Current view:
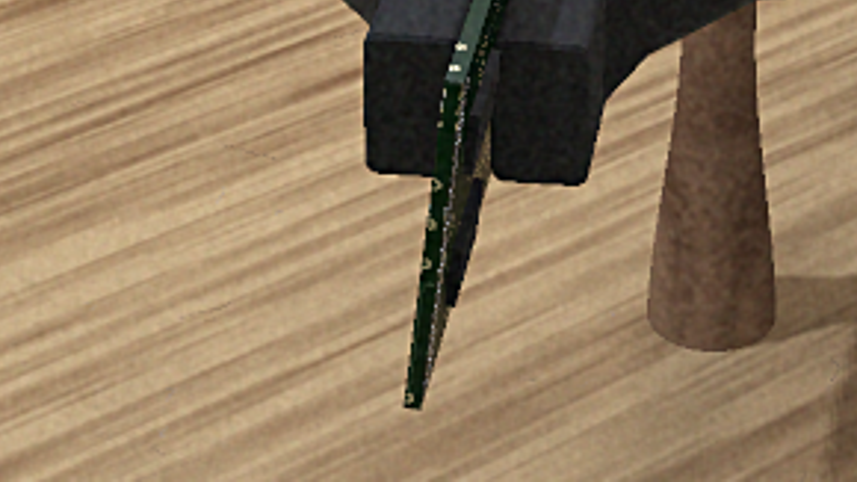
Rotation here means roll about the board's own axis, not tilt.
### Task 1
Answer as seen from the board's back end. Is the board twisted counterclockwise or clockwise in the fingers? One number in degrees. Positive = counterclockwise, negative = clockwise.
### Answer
7

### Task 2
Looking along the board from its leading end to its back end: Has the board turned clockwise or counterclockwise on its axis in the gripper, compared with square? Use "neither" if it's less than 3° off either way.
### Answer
Clockwise

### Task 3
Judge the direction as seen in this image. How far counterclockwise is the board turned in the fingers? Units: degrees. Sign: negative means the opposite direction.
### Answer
-7

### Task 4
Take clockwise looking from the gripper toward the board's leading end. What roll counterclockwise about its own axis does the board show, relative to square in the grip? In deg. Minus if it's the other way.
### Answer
7
